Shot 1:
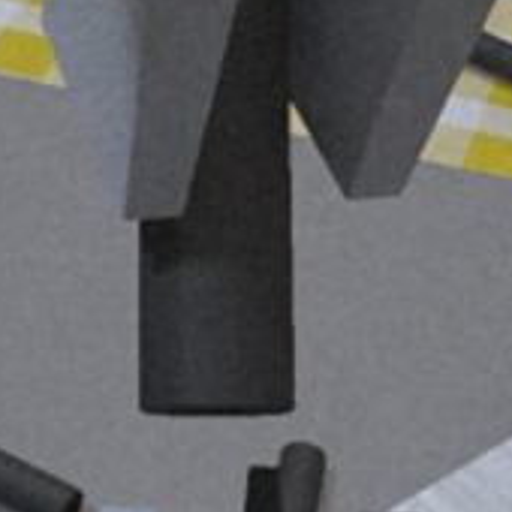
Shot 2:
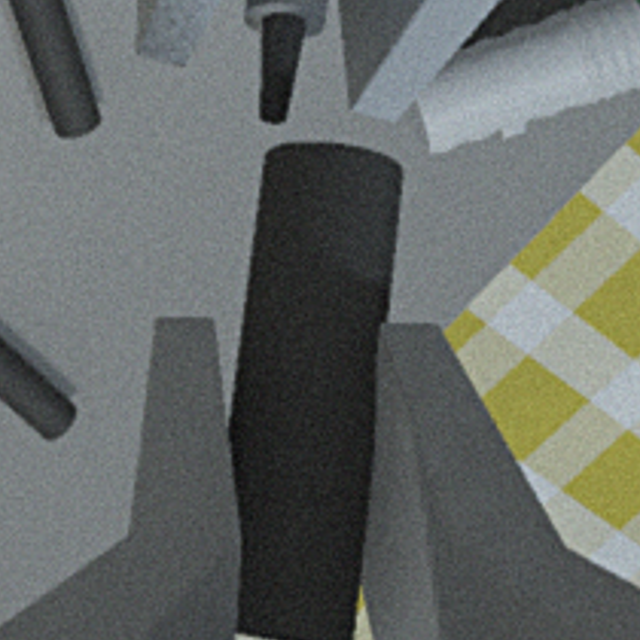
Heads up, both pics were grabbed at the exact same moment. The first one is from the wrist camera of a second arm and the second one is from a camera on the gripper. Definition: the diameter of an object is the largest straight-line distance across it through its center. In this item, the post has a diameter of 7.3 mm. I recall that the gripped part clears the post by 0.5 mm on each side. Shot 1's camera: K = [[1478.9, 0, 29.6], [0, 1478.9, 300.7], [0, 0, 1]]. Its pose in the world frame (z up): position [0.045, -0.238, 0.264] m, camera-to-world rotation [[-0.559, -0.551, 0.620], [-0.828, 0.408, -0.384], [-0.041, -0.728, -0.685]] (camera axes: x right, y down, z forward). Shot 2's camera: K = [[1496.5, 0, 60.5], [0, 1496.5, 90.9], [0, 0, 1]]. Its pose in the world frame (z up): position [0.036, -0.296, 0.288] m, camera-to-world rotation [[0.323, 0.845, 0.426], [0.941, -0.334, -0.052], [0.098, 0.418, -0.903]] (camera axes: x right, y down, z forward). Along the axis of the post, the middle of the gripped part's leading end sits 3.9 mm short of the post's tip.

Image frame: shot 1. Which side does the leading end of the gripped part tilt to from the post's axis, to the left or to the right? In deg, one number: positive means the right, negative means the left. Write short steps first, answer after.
Leading end at (216, 413)
20 mm back along its center line: (213, 124)
If it were straight, that would be at (221, 118)
The difference has a component of 8.9 px to the left
At about 14.69 px/mm, that's 8.9 / 14.69 = 0.6 mm
Its back end leans asin(0.6 / 20) = 2° that way, so its leading end points to the right
Answer: +2

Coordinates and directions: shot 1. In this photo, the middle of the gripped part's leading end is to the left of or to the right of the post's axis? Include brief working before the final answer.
Leading end at (216, 413), post at (264, 467)
Gap along the axis ≈ 3.9 mm
Pushed straight on, it lands at (216, 470)
Its miss has a component of 47.9 px to the left
Scale that way ≈ 14.69 px/mm
Offset = 47.9 / 14.69 = 3.3 mm
Answer: Left

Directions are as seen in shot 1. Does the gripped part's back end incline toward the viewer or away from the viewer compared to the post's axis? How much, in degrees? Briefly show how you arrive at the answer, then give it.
Leading end at (216, 413)
20 mm back along its center line: (213, 124)
If it were straight, that would be at (221, 118)
The difference has a component of 4.3 px away from the viewer
At about 2.25 px/mm, that's 4.3 / 2.25 = 1.9 mm
Its back end leans asin(1.9 / 20) = 5° that way, so its leading end points toward the viewer
Answer: Away, 5°

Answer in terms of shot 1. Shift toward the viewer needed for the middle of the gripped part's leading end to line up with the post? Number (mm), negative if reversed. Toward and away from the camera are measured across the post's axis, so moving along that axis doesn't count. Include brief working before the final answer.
Shot 1: leading end at (216, 413), post at (264, 467)
Shot 2: leading end at (333, 160), post at (272, 119)
Let g be the gap along the axis, d the offset away from shot 1's camera, and s the offset to the right in shot 1
s ≈ -3.3 mm
In shot 1 it looks 3.5 mm out along the axis: 1.0 g + 0.08 d = 3.5
In shot 2 it looks 4.9 mm across the axis (right is positive): -0.44 d - 0.9 s = 4.9
Solving: g = 3.9 mm, d = -4.4 mm
Answer: -4.4
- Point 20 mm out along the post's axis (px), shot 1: (268, 182)
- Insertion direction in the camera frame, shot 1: [-0.02, 1.00, -0.03]
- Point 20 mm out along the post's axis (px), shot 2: (243, 368)
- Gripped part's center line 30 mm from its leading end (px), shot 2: (285, 569)
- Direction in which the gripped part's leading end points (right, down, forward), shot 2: [0.17, -0.94, 0.28]
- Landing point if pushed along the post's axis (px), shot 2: (338, 113)
